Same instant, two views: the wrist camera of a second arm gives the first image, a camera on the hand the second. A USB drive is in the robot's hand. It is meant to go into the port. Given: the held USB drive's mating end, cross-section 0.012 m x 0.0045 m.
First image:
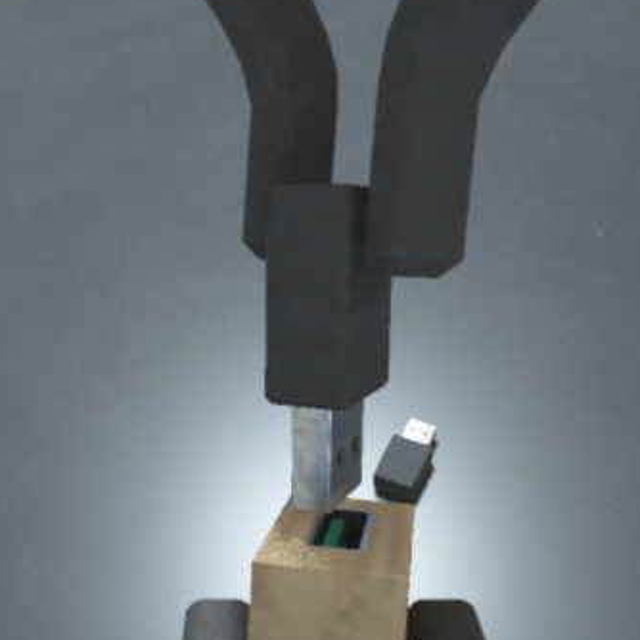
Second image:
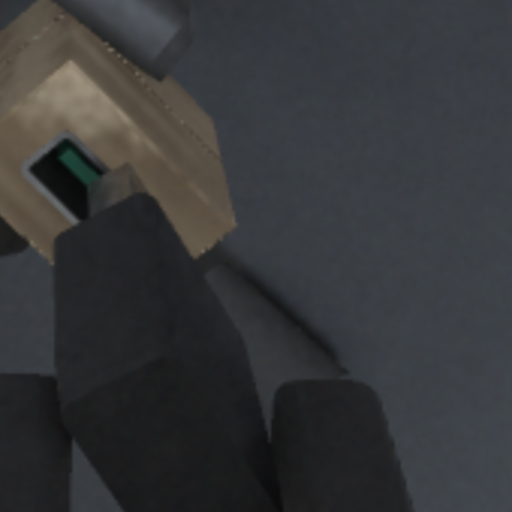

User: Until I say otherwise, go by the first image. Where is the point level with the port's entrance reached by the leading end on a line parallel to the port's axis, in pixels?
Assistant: (327, 514)

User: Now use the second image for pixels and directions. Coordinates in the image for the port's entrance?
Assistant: (92, 197)

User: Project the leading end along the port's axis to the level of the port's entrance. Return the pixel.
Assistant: (138, 212)

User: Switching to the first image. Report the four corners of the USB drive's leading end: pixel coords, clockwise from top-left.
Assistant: (290, 509), (327, 480), (362, 484), (329, 515)

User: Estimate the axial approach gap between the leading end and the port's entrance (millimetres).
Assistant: 2.1

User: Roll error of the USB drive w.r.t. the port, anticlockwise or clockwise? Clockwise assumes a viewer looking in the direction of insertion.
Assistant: Clockwise

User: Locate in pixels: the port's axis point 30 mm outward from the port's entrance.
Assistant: (358, 253)

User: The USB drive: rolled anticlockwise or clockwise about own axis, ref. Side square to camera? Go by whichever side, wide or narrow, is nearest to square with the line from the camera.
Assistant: Clockwise

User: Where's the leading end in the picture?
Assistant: (328, 496)

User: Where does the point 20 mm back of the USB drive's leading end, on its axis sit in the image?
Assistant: (331, 322)

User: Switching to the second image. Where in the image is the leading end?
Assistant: (139, 223)

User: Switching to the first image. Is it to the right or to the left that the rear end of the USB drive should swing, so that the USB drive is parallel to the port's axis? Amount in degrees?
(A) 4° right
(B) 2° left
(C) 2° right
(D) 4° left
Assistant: C

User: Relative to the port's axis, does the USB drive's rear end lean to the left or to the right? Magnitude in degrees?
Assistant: 2° left

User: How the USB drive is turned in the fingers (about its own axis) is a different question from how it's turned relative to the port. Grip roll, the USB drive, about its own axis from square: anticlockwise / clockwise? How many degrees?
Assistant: 31° anticlockwise

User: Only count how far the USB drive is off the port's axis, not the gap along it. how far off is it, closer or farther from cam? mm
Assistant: farther, 4.2 mm

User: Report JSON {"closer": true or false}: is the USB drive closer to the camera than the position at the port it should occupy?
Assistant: {"closer": false}

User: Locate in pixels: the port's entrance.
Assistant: (341, 528)

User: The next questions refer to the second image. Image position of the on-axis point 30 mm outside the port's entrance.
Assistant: (99, 403)

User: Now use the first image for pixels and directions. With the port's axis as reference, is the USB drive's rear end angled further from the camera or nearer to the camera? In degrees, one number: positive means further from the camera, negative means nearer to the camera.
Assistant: 0

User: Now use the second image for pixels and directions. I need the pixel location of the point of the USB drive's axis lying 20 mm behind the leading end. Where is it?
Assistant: (157, 347)
